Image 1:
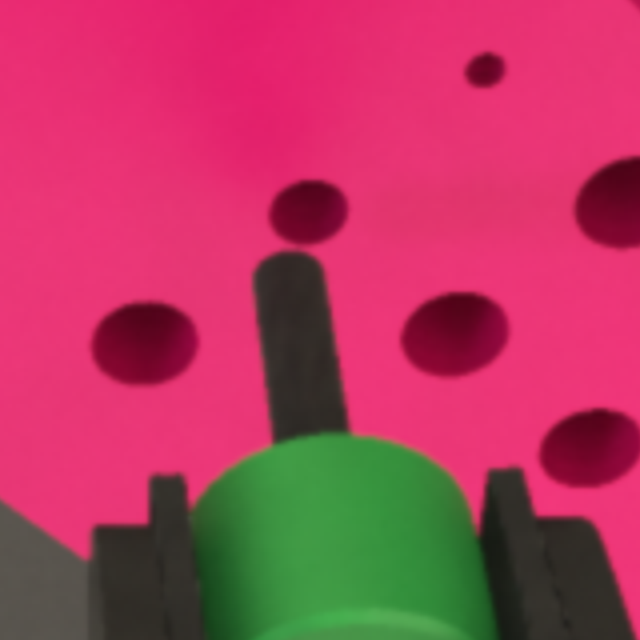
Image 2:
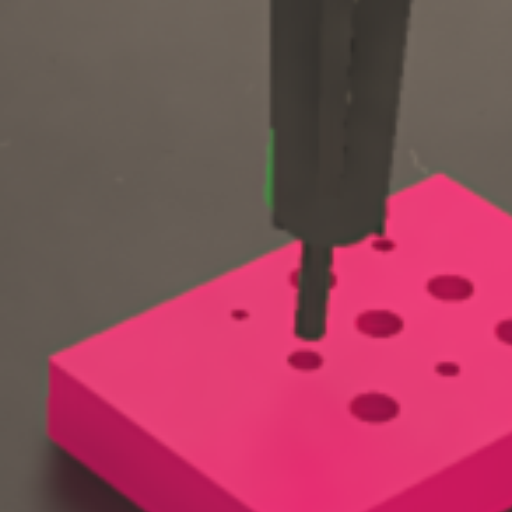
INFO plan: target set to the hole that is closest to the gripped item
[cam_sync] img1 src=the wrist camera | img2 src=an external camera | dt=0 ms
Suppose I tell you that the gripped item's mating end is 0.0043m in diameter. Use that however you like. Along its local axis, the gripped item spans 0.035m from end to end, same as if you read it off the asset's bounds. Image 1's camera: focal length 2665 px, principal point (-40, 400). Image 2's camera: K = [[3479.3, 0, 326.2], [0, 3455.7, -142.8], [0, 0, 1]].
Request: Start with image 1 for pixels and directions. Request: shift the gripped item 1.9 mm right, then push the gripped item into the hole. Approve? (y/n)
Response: Yes. It's already straight, so go ahead.
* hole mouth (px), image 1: (308, 212)
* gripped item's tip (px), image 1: (288, 278)
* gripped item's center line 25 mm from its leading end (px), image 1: (332, 583)
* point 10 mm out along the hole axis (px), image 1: (328, 313)
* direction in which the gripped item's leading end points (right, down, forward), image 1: [0.00, -0.66, 0.75]
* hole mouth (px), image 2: (305, 360)
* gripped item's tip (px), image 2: (309, 332)
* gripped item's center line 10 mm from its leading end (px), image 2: (315, 272)
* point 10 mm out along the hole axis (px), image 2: (308, 300)
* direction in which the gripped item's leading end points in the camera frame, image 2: [-0.08, 0.87, 0.48]
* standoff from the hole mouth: 6.1 mm
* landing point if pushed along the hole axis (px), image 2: (307, 368)
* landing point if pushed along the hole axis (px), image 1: (277, 218)
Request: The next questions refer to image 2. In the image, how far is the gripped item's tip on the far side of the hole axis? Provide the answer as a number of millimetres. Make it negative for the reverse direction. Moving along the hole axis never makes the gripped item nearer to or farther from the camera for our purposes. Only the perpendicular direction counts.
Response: -1.9
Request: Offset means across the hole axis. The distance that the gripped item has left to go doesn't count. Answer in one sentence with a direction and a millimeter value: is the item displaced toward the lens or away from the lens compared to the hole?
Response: It is displaced 1.9 mm toward the lens.
